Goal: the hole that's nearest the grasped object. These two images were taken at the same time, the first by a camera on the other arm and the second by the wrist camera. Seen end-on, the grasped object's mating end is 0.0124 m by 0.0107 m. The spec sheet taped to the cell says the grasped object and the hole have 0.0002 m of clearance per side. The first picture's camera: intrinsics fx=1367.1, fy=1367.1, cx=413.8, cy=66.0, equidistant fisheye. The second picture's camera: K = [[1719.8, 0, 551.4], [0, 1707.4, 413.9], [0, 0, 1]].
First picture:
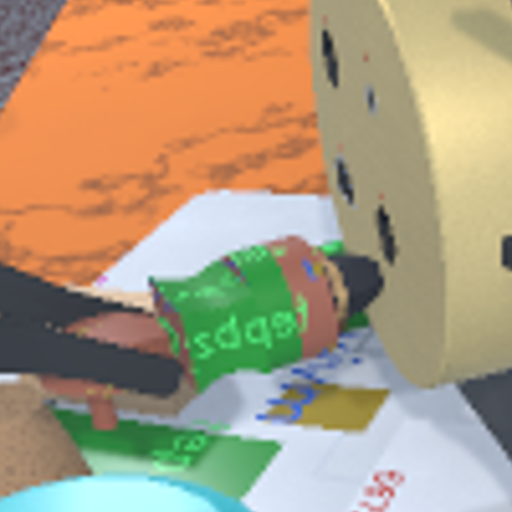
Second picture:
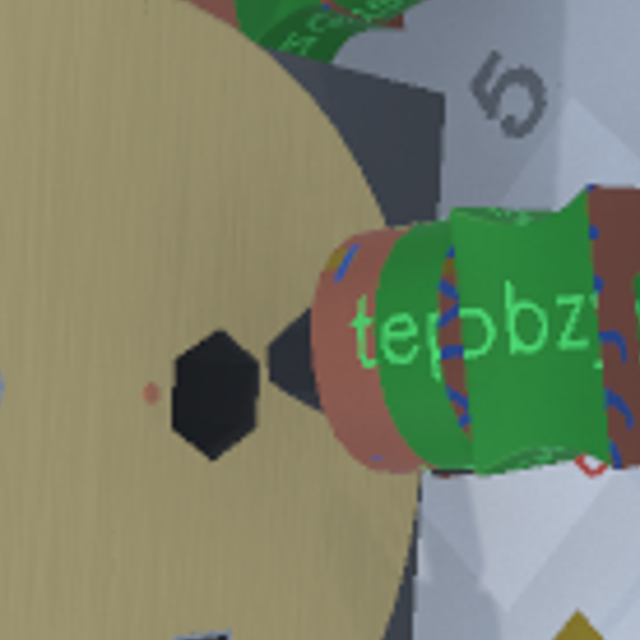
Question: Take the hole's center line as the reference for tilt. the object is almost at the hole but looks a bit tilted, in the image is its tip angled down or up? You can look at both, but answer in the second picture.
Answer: its tip is angled down.
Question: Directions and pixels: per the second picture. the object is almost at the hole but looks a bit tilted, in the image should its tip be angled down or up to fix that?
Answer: its tip should be angled up.
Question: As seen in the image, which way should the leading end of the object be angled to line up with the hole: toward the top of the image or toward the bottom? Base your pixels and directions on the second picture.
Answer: top
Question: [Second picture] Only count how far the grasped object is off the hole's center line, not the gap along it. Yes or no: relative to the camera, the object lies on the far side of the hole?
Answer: Yes
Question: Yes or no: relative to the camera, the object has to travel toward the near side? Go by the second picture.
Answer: Yes
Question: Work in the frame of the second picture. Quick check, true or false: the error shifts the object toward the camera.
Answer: False
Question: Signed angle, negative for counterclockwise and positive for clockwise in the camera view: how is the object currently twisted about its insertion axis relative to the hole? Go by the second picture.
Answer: -5°
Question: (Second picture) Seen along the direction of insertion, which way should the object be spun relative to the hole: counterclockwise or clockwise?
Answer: It should be spun clockwise.
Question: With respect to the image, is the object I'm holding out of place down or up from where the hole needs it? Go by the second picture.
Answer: up
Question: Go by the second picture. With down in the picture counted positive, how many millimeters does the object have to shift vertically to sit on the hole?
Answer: 3.8 mm
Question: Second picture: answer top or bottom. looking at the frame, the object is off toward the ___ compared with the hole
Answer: top
